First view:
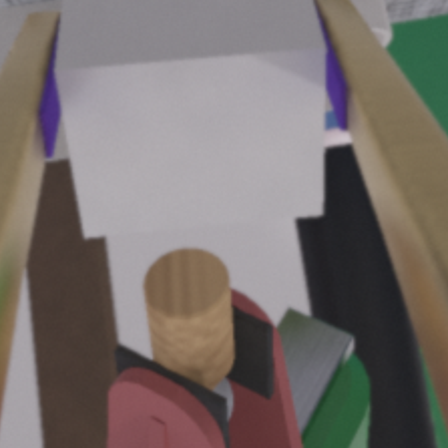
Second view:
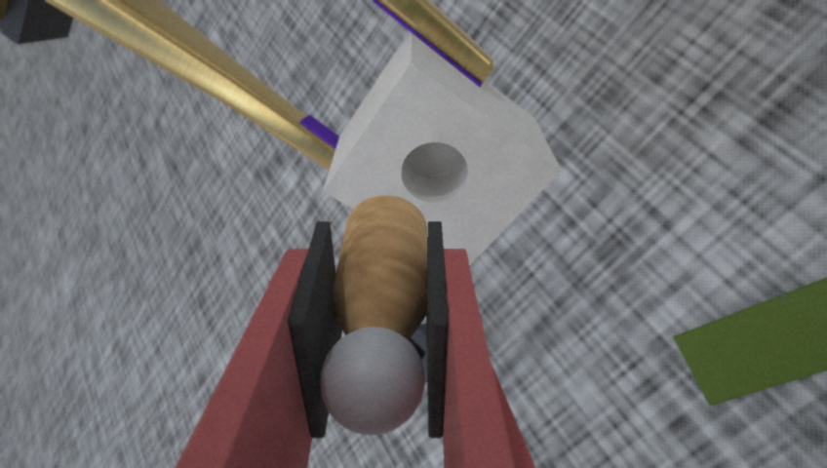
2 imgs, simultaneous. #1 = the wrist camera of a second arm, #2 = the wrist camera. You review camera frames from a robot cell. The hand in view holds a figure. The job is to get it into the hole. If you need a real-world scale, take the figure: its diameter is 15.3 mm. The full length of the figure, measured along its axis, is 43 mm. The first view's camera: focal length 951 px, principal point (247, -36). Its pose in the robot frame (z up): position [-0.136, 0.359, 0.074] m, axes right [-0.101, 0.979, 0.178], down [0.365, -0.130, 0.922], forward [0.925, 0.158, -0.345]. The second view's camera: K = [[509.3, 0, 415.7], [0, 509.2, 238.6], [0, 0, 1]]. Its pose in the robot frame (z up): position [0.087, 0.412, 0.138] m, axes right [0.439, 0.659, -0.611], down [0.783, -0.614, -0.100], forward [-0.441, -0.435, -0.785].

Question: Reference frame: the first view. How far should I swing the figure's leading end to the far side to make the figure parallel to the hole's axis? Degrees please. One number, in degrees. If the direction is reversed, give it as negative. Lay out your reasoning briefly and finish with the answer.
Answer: Leading end at (186, 280)
20 mm back along its center line: (193, 350)
If it were straight, that would be at (193, 350)
The difference has a component of 0.3 px to the near side
At about 4.7 px/mm, that's 0.3 / 4.7 = 0.1 mm
Its back end leans asin(0.1 / 20) = 0° that way
=> 0
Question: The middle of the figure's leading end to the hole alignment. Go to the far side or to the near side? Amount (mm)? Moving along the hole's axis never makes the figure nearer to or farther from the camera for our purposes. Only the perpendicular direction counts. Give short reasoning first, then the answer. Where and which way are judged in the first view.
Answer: The first view: leading end at (186, 280), hole at (202, 140)
The second view: leading end at (386, 228), hole at (434, 173)
Let g be the gap along the axis, d the offset away from the first view's camera, and s the offset to the right in the first view
s ≈ -4.9 mm
In the first view it looks 23.8 mm out along the axis: 0.73 g - 0.69 d - 0.01 s = 23.8
In the second view it looks 9.9 mm out along the axis: 0.46 g + 0.57 d - 0.68 s = 9.9
Solving: g = 24.6 mm, d = -8.4 mm
=> 8.4 mm to the far side
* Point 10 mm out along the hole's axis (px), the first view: (206, 182)
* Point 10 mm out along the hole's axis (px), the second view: (435, 195)
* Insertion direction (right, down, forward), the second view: [0.00, -0.57, 0.82]
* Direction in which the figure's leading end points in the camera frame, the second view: [0.00, -0.57, 0.82]
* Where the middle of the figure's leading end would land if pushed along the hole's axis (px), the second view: (392, 169)
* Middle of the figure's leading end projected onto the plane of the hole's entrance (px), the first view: (176, 180)
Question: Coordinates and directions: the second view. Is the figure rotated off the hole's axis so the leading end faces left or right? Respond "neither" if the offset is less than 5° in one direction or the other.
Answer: neither
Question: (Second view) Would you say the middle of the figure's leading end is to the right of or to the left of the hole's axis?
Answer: Left
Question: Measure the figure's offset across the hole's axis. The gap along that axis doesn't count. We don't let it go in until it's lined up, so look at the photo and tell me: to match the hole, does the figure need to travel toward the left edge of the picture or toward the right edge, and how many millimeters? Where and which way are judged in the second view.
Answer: Toward the right edge, 9.8 mm
